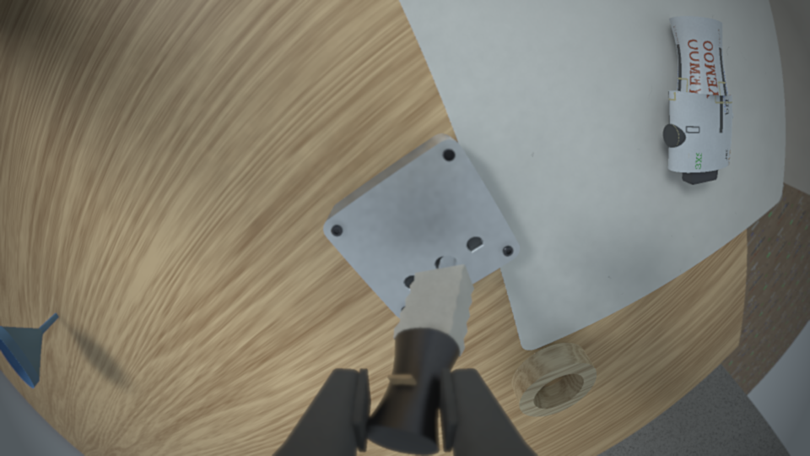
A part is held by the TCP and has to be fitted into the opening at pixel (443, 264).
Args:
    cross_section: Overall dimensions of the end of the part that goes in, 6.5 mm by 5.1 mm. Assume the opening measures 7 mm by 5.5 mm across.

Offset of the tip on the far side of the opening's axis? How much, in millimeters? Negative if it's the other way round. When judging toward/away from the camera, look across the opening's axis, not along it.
-7.3

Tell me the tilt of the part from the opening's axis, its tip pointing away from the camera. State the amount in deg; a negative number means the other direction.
-5

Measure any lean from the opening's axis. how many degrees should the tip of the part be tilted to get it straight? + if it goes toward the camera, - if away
-5°

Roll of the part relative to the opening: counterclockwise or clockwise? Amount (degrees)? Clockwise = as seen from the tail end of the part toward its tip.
12 deg clockwise

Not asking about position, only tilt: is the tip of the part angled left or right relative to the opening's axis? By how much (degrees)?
19 deg right

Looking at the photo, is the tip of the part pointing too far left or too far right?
It's pointing too far right.
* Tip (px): (449,262)
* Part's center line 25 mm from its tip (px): (436,311)
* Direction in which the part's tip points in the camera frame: [0.26, -0.53, 0.81]
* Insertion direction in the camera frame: [-0.03, -0.40, 0.92]
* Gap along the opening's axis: 11.8 mm
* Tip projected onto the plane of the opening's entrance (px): (444,247)
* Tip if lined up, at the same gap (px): (447,279)
